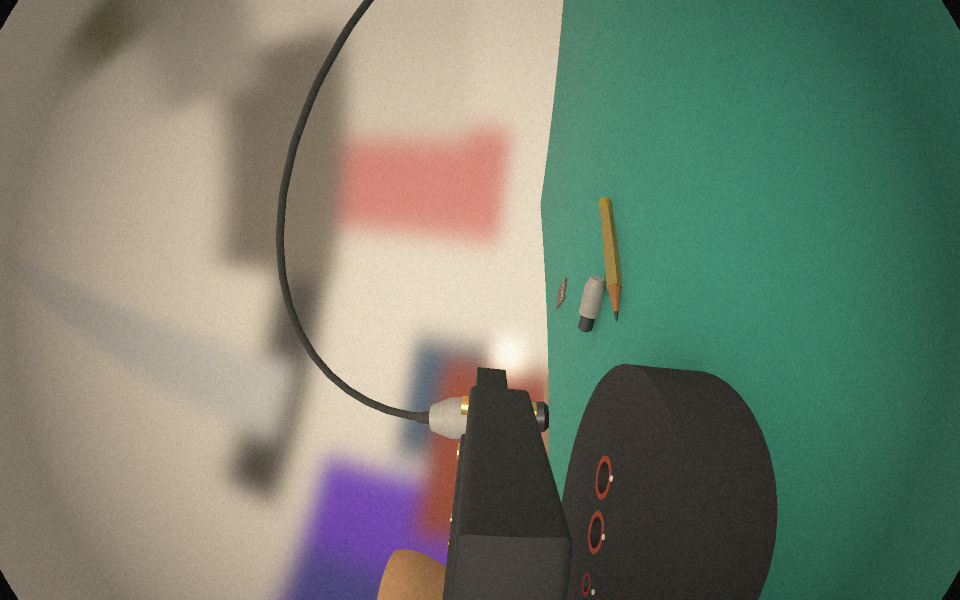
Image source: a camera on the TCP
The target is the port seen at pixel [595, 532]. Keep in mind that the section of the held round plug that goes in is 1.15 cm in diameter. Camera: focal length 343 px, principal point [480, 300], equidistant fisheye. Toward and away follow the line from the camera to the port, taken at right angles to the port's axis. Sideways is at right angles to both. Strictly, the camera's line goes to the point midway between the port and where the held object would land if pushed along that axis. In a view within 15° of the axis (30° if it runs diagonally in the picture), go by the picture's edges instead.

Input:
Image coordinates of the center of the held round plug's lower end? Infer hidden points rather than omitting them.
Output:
[548, 416]

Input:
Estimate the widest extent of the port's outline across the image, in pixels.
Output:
32 px

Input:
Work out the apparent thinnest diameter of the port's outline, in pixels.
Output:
11 px

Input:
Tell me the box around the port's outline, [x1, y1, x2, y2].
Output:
[590, 516, 601, 548]

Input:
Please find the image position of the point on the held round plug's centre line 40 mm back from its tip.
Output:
[440, 418]

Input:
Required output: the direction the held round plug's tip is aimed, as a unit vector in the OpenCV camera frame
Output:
[0.99, -0.05, -0.13]

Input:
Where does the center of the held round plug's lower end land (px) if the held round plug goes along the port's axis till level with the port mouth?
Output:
[603, 421]

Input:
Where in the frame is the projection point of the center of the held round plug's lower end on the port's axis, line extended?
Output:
[535, 529]

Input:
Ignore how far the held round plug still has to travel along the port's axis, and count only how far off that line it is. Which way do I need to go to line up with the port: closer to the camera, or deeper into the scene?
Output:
Closer to the camera.

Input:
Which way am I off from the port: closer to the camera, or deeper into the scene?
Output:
Deeper into the scene.

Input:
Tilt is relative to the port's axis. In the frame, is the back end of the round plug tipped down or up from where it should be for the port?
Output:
down

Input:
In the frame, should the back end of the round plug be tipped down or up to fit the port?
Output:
up

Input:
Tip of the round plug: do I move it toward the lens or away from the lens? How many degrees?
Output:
Away from the lens, 8°

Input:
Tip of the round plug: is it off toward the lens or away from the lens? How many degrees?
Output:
Toward the lens, 8°
